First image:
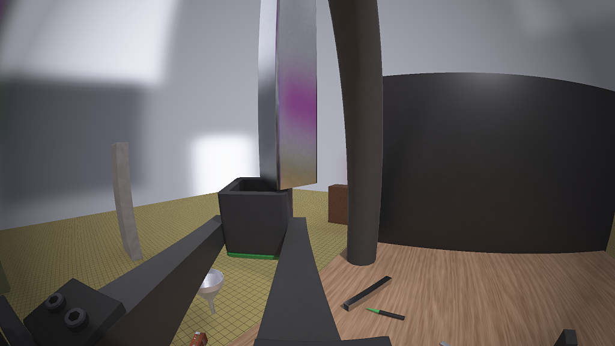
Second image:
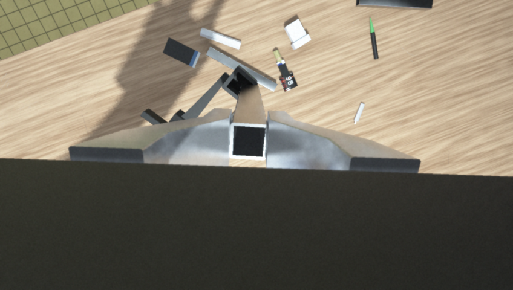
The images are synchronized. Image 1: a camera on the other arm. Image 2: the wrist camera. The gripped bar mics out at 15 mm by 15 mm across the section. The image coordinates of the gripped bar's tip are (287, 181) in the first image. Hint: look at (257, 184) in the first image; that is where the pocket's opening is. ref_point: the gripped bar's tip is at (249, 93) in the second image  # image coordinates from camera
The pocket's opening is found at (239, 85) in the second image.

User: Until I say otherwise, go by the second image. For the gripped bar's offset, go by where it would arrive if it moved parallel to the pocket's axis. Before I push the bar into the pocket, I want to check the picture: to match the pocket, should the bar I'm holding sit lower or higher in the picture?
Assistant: higher
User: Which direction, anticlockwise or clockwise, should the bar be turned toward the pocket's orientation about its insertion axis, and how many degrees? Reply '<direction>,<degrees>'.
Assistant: clockwise,35.6
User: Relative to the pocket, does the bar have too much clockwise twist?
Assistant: No.
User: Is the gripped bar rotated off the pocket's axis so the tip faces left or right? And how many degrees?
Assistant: left, 0.3°
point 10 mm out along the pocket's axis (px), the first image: (256, 156)
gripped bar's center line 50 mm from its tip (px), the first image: (286, 37)
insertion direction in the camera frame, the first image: [0.01, 0.98, 0.22]
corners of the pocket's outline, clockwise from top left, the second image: (238, 71), (253, 84), (241, 98), (226, 86)
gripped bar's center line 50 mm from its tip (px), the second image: (249, 104)
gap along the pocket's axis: 1.1 mm
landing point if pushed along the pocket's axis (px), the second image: (249, 93)
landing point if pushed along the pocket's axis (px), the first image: (287, 184)
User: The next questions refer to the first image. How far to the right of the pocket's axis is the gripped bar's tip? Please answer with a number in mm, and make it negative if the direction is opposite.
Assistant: 10.4
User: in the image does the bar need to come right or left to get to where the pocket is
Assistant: left
